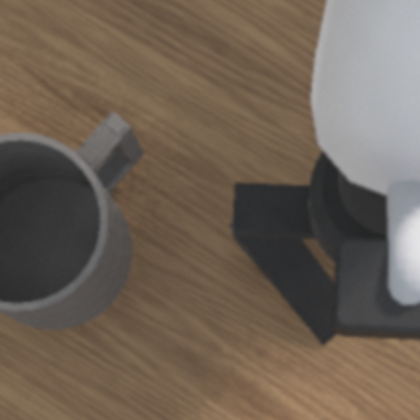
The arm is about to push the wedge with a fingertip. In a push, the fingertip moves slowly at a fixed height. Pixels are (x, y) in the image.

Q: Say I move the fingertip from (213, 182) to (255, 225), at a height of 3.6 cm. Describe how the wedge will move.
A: It slides along with almost no turn.
